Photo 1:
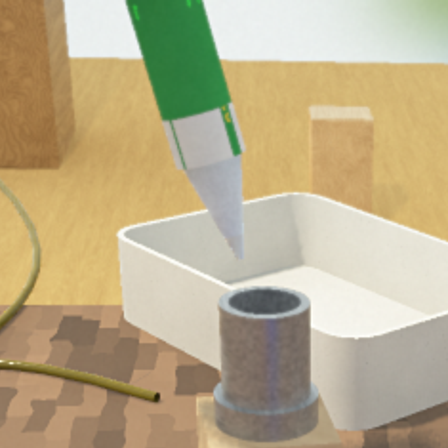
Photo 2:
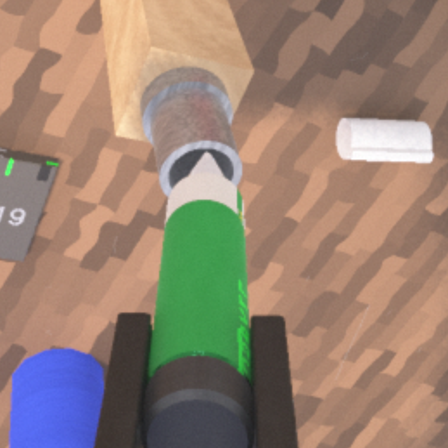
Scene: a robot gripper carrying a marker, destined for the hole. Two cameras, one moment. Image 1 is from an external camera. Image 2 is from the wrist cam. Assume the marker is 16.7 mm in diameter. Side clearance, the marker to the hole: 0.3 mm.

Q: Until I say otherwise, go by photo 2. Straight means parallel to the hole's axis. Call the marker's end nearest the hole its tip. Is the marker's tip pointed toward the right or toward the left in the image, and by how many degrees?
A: Toward the right, 8°

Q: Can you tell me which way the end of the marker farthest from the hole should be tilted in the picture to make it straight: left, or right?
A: Right

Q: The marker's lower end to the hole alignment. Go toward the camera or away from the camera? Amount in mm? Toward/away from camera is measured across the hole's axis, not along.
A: away, 11.6 mm

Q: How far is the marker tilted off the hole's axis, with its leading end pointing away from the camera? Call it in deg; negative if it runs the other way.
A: +14
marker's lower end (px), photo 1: (241, 258)
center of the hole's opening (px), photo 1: (264, 301)
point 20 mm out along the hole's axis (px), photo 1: (263, 218)
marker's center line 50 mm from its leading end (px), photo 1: (176, 43)
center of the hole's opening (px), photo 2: (201, 174)
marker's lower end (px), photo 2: (207, 155)
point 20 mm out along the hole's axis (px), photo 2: (214, 230)
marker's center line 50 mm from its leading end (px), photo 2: (202, 279)
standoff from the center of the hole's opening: 6.9 mm
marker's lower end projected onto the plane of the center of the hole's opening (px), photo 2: (202, 137)
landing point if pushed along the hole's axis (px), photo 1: (241, 286)

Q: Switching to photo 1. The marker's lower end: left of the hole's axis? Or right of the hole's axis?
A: left

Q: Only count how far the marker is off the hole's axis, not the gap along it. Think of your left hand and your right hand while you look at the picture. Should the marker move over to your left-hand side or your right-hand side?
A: It should move over to the right-hand side.

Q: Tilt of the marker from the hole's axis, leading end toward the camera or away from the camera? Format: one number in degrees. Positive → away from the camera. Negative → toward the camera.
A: -6

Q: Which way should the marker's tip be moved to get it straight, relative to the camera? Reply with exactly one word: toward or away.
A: away
